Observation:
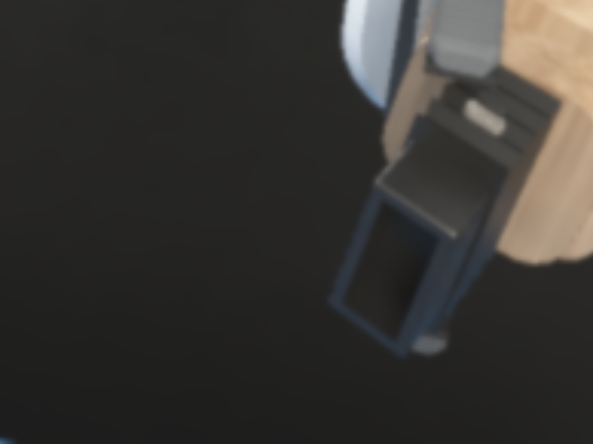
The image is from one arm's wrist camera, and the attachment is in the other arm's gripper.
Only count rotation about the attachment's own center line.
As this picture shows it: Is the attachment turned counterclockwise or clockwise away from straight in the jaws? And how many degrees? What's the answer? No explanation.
Clockwise, 10°

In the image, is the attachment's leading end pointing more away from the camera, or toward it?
Toward

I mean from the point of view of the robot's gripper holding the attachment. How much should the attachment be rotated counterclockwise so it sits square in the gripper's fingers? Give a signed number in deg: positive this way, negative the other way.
-10

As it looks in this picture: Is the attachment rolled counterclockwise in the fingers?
No
